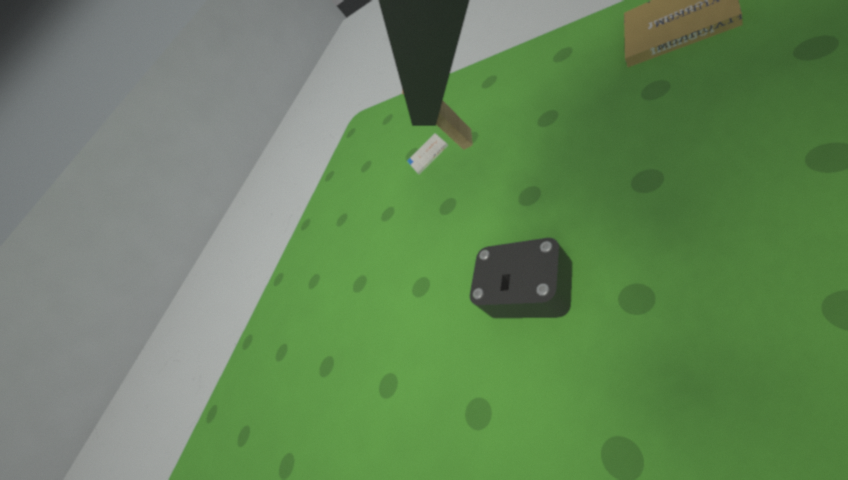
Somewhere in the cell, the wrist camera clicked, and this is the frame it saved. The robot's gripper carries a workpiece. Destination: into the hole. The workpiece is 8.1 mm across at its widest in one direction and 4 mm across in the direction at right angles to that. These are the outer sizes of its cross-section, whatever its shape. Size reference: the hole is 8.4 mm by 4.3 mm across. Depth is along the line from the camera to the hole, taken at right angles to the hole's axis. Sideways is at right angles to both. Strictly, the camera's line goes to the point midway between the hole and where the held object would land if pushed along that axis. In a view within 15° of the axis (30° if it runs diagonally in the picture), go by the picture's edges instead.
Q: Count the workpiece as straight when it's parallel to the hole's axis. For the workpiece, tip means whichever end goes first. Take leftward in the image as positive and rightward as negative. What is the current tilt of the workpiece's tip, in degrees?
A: -6°
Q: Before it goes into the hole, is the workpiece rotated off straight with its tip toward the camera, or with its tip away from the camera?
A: It's rotated with its tip away from the camera.
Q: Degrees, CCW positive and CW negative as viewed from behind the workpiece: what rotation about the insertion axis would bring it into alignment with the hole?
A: -10°
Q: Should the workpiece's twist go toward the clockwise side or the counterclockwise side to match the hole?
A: clockwise
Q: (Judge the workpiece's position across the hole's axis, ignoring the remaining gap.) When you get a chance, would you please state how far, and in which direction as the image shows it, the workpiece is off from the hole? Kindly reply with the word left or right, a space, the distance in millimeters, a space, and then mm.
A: right 28 mm
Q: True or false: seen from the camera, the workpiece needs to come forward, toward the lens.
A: True
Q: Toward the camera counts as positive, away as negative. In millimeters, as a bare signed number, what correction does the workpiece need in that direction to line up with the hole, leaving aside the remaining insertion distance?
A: 9
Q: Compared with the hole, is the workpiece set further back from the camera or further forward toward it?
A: Further back
